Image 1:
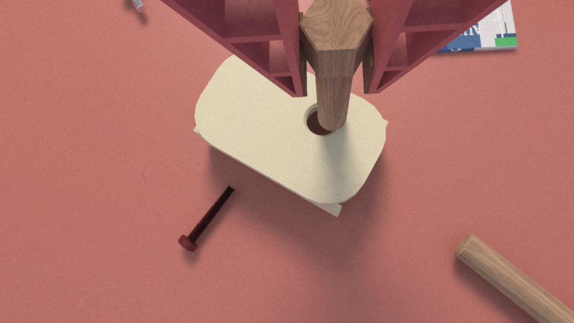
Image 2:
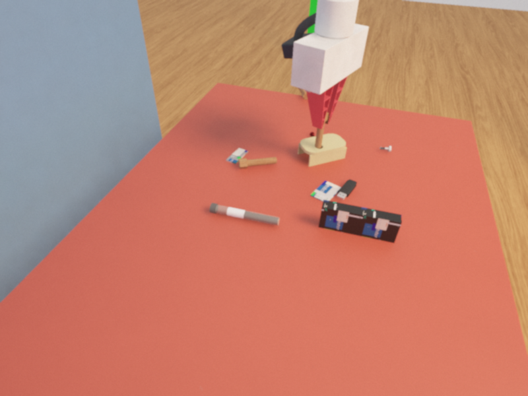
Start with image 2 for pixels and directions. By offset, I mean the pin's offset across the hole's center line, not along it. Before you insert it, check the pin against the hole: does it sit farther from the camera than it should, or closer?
Closer

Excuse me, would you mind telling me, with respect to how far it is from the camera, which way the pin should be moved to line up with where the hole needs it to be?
Farther from the camera

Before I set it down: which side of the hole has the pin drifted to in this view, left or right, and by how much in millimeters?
Left, 1.9 millimeters
